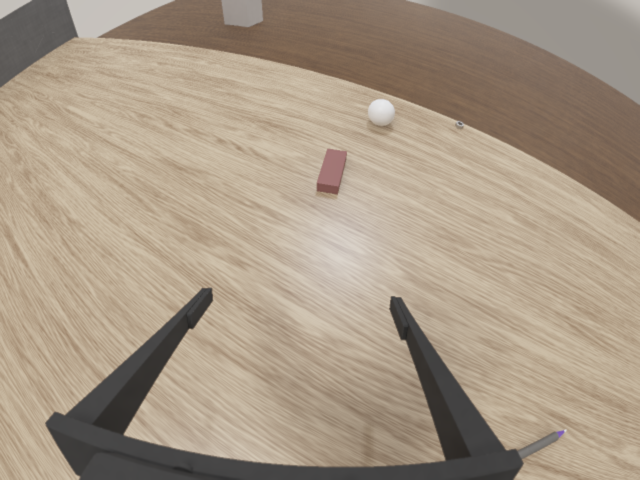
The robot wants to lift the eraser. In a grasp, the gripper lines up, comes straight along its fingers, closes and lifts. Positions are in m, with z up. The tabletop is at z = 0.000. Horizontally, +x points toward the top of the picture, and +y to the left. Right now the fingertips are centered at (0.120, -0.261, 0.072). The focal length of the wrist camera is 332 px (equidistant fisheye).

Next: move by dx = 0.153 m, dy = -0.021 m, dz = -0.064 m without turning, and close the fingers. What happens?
It's held firmly, and lifts cleanly.
